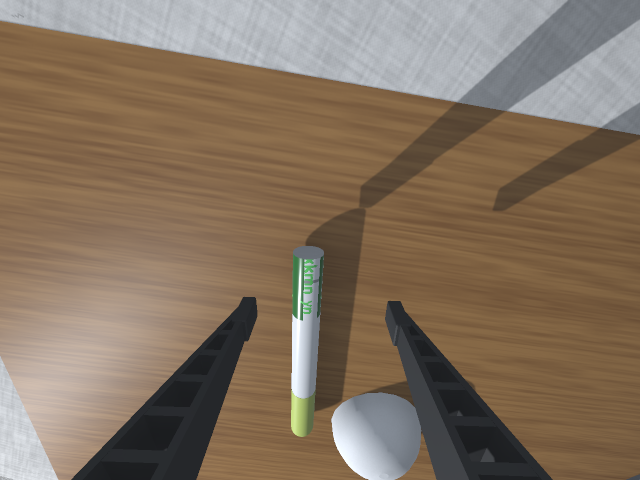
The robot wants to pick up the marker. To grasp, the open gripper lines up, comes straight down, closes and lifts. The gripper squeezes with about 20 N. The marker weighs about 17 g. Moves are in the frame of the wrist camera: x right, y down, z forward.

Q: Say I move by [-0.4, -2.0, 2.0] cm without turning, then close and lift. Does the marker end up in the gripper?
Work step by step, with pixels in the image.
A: Open fingertips: [259, 258] and [368, 261]
Their height above the table: 0.6 cm
Way in: clear.
The fingers overlap it by 1.1 cm from their tips.
Width at the pads: 1.6 cm
Once gripped, the pads press on it head-on.
Weight: about 17 g
Center of mass: [304, 353], 6.5 cm horizontally from the middle of where it's gripped
The pads can hold that.
Answer: Yes.
